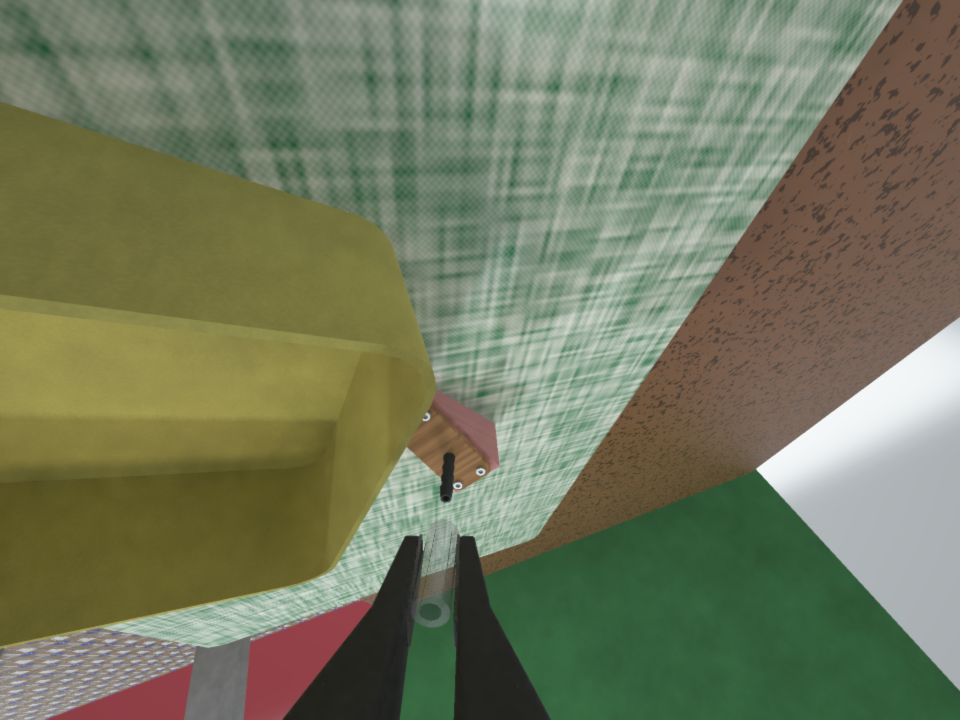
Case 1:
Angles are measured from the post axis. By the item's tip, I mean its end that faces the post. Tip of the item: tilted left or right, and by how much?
Right by 4°

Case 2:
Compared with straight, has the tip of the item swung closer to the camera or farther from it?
farther

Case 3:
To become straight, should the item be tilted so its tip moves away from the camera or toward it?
It should be tilted so its tip moves toward the camera.

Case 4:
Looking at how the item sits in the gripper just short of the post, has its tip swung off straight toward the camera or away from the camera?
Its tip has swung 9° away from the camera.

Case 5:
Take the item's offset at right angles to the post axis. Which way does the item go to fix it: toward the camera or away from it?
Away from the camera, 3.3 mm.

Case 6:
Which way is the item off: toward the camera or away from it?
Toward the camera, 3.3 mm.

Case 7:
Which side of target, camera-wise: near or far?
Near.
